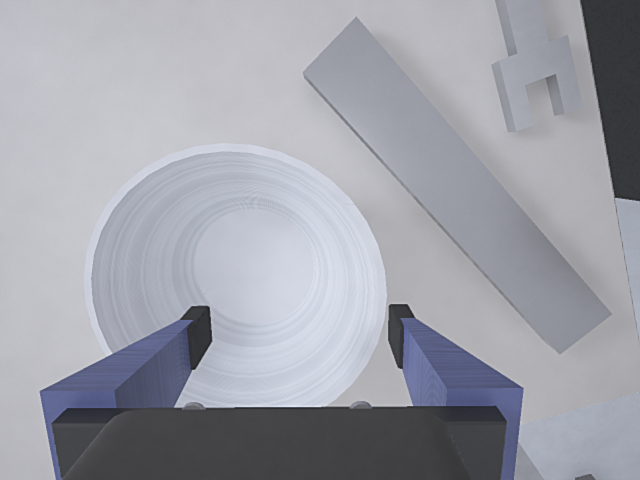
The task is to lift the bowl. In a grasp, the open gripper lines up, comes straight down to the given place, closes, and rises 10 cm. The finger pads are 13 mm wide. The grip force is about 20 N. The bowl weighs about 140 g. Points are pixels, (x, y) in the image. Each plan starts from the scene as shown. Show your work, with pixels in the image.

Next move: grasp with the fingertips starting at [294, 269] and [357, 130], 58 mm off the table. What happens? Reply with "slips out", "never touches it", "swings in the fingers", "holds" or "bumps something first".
Way in: clear.
Between the pads: nothing. They close 2 mm short of it.
Answer: never touches it

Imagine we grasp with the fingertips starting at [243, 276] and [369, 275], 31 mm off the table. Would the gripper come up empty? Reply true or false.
Way in: a finger hits the bowl at [377, 305].
Answer: true
